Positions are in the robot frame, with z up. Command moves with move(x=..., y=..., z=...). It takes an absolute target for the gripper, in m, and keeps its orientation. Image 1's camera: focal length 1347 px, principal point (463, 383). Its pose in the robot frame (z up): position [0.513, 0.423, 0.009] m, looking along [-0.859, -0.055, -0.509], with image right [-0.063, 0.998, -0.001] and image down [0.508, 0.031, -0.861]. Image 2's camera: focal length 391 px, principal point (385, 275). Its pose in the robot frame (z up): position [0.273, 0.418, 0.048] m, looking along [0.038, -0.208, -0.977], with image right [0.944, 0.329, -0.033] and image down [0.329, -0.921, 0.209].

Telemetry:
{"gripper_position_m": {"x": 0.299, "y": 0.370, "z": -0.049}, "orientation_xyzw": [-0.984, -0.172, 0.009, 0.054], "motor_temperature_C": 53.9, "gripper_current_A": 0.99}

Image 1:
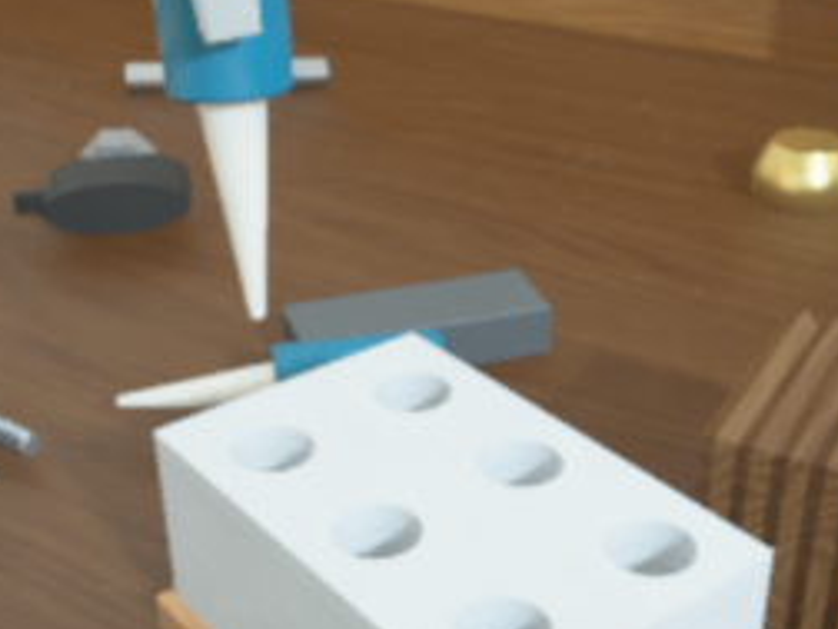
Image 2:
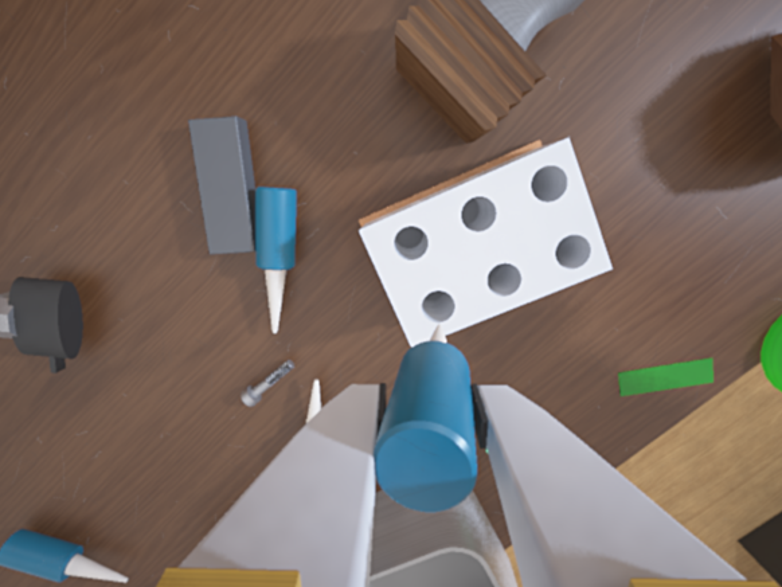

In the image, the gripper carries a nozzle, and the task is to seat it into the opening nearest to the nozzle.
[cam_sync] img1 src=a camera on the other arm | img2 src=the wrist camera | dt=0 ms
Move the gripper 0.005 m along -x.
move(x=0.294, y=0.370, z=-0.049)
